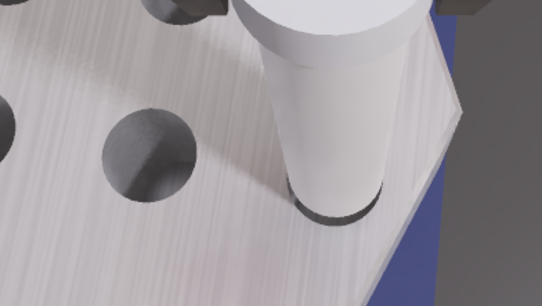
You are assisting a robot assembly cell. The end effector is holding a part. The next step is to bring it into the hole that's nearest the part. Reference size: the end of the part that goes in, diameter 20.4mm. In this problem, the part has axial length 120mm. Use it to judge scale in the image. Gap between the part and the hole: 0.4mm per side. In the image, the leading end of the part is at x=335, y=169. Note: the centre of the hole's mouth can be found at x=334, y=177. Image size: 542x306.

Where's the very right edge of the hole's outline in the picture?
x=383, y=177
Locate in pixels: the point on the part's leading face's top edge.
x=335, y=127
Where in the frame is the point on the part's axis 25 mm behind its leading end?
x=335, y=141
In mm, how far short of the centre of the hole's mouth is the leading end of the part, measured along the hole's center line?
Can't tell exactly from nearly end-on: roughly 0 to 21 mm. A side view would help.
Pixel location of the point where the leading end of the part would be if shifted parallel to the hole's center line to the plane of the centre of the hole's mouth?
x=335, y=176
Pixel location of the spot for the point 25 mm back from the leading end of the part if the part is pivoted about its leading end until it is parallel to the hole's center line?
x=335, y=141
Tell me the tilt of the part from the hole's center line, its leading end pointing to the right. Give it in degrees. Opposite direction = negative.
0
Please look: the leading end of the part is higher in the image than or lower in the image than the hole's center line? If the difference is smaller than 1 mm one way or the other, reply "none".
none
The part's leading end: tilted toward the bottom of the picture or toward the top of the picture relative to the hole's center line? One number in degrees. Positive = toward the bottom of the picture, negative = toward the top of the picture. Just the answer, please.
0
